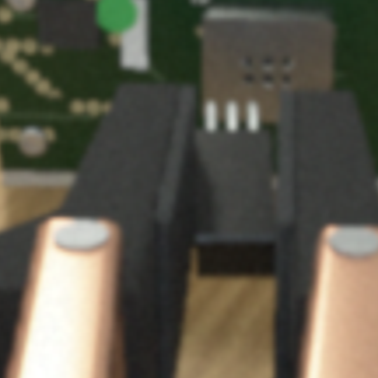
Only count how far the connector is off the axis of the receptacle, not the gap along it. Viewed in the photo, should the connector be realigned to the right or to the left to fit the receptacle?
Right
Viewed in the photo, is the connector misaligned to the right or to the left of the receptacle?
Left
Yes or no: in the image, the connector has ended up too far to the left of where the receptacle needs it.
Yes
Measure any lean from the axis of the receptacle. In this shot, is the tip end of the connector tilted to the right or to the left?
It's tilted to the left.
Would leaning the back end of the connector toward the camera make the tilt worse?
No
